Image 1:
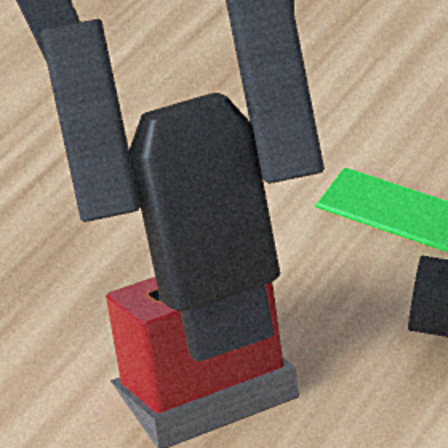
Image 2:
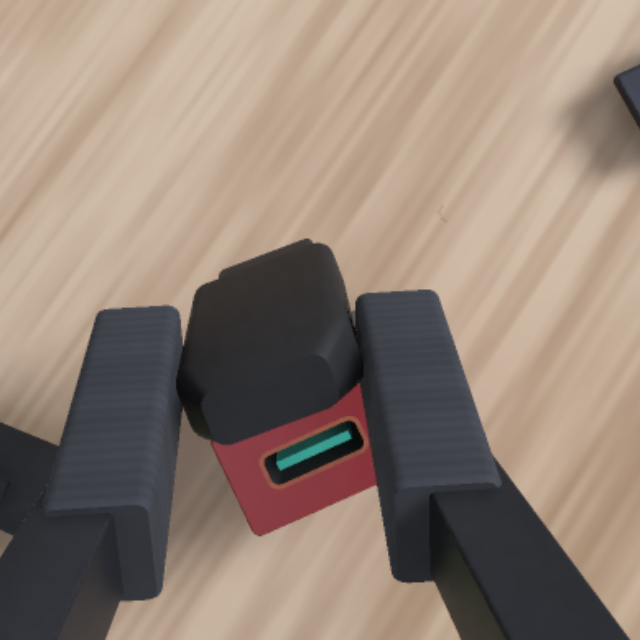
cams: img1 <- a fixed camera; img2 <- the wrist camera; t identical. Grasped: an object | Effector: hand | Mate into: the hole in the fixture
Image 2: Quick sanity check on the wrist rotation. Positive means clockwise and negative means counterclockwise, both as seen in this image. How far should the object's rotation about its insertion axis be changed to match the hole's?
-4.3°
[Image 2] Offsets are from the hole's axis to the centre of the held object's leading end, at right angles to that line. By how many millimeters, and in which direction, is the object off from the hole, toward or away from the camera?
30 mm toward the camera
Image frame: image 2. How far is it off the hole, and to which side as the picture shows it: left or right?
9 mm to the left
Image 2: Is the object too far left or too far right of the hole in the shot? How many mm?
Left, 9 mm
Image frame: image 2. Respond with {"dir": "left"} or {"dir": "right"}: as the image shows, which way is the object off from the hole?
{"dir": "left"}
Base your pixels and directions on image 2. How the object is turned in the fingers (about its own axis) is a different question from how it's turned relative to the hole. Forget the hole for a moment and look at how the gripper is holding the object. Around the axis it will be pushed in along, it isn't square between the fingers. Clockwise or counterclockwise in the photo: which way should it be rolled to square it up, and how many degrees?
clockwise, 17.6 degrees
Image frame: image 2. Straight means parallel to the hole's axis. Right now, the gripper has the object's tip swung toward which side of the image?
Left
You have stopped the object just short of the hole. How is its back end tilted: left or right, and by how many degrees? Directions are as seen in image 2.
Right, 3.0°
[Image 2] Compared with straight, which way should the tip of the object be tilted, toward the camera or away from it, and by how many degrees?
Away from the camera, 3.6°
